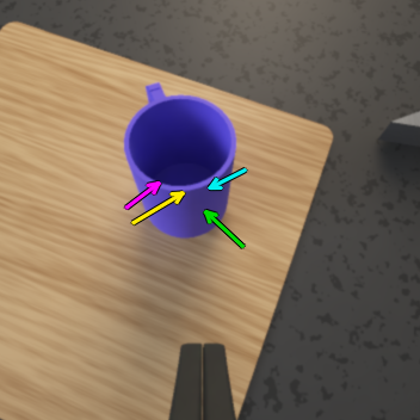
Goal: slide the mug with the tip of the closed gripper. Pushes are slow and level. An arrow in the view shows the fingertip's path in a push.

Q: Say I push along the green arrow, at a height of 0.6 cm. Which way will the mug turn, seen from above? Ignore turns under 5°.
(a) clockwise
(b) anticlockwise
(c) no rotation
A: c
